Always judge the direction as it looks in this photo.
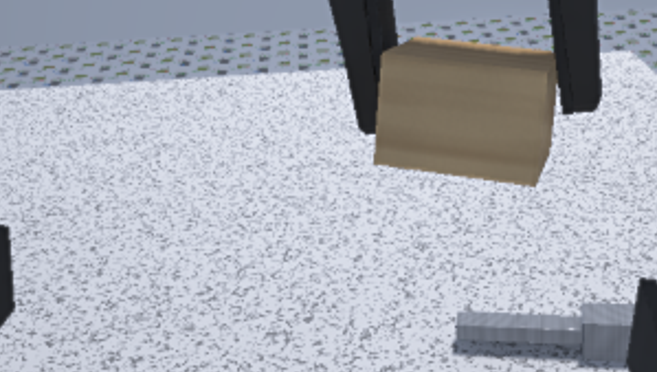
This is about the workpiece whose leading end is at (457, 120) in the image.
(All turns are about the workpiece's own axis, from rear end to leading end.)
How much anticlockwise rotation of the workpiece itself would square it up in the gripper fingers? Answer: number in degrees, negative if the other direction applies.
+13.2
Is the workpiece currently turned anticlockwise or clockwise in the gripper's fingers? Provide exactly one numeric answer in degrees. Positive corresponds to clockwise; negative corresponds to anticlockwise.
+13.2
